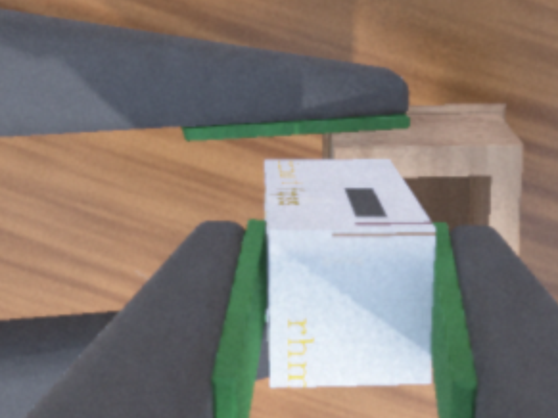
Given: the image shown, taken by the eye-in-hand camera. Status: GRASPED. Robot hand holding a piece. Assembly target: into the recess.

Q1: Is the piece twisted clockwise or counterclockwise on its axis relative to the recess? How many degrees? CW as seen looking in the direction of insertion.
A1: Clockwise, 2 degrees
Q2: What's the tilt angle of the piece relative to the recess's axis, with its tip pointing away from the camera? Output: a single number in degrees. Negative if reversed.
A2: +3
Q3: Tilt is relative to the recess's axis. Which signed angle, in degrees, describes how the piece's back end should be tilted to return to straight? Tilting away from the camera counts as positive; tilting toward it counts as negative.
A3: +3°
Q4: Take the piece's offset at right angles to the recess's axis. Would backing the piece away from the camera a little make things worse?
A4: No
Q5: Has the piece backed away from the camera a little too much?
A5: No
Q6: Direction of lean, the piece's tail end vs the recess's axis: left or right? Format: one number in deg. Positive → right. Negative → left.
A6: +3
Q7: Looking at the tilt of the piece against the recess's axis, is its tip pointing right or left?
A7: Left
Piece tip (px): (326, 220)
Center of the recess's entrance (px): (427, 237)
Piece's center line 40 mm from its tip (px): (348, 298)
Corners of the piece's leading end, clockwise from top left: (264, 159), (389, 159), (386, 279), (264, 280)
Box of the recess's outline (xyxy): [365, 175, 491, 296]
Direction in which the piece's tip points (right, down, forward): [-0.10, -0.25, 0.96]
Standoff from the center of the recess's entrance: 12.8 mm
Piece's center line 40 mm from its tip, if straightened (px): (333, 317)
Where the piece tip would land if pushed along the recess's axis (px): (325, 198)
